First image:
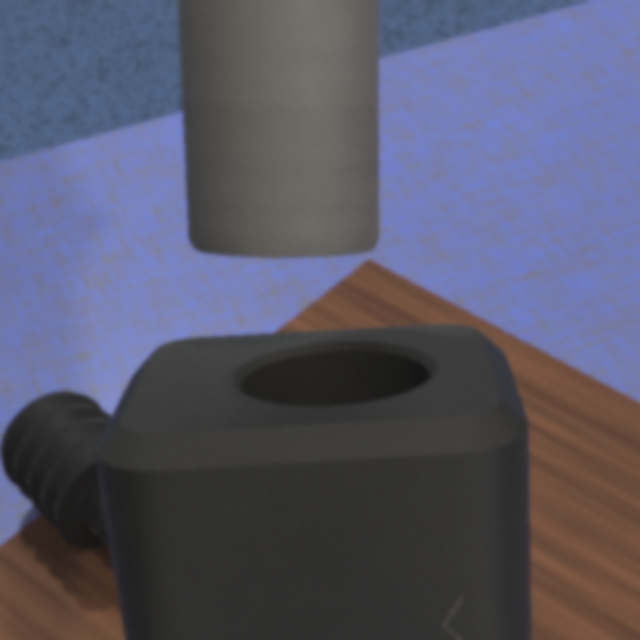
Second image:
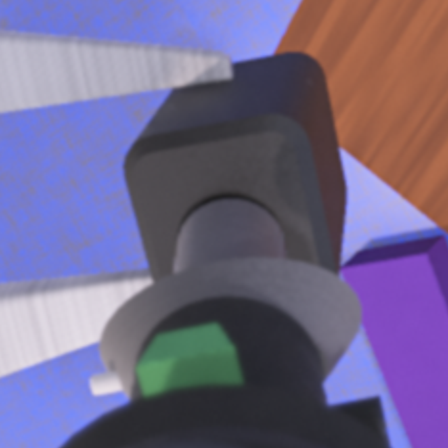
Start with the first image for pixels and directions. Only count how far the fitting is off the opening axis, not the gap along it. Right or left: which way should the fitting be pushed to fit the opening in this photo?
It should be pushed to the right.
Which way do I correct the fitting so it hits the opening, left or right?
right
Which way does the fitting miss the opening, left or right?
left
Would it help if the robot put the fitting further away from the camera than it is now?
No
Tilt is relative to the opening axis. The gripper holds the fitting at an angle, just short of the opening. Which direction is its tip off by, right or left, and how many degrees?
Left, 3.7 degrees
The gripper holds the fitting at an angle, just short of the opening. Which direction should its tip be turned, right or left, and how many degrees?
Right, 3.7 degrees
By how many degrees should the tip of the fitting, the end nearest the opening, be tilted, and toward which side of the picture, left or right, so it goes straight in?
3.7° to the right
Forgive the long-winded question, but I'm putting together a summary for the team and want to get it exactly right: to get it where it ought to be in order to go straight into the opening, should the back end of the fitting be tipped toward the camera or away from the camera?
Toward
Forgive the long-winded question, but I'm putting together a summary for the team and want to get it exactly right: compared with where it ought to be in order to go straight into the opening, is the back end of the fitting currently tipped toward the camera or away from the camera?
Away
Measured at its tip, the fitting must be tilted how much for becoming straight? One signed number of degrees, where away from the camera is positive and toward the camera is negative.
+6.4°
